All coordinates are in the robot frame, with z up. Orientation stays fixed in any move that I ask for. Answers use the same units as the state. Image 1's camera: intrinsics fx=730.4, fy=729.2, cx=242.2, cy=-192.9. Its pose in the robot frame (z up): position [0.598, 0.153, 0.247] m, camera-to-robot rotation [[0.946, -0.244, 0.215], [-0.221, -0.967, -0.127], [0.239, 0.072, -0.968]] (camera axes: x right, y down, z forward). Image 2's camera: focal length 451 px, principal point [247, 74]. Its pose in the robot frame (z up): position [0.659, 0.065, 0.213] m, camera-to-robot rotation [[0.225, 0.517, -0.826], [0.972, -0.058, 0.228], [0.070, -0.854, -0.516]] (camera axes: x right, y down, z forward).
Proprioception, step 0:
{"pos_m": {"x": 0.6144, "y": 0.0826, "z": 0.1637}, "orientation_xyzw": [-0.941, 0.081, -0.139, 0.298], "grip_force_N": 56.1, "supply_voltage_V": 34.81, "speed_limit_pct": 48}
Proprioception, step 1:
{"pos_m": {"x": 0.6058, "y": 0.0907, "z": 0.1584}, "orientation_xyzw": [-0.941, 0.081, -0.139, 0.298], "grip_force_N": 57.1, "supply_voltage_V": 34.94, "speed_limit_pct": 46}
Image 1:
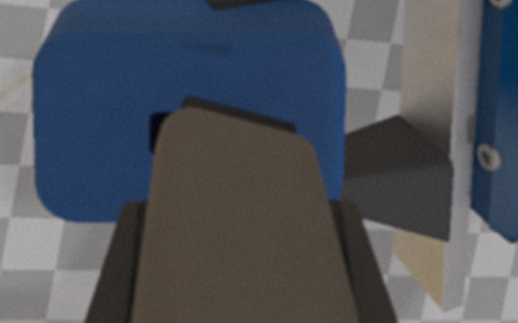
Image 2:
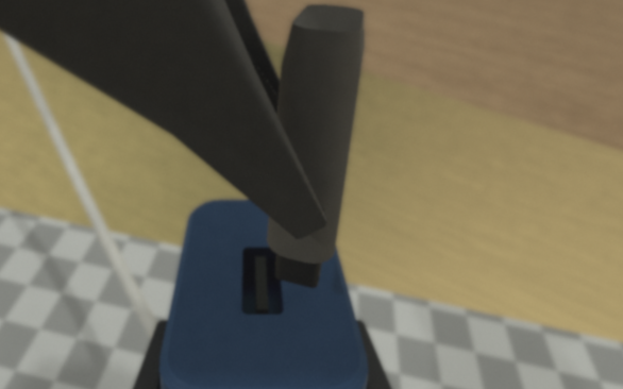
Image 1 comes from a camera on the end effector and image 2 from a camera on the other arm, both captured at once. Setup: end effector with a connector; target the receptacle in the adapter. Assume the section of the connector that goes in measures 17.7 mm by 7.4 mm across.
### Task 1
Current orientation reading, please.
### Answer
[-0.941, 0.081, -0.139, 0.298]
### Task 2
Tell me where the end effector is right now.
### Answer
{"x": 0.6058, "y": 0.0907, "z": 0.1584}
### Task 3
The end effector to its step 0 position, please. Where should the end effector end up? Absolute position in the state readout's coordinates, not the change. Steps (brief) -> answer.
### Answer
Now at {"x": 0.6058, "y": 0.0907, "z": 0.1584}
Move by {"x": 0.0086, "y": -0.0081, "z": 0.0053}
x: 0.6058 + 0.0086 = 0.6144
y: 0.0907 - 0.0081 = 0.0826
z: 0.1584 + 0.0053 = 0.1637
=> {"x": 0.6144, "y": 0.0826, "z": 0.1637}
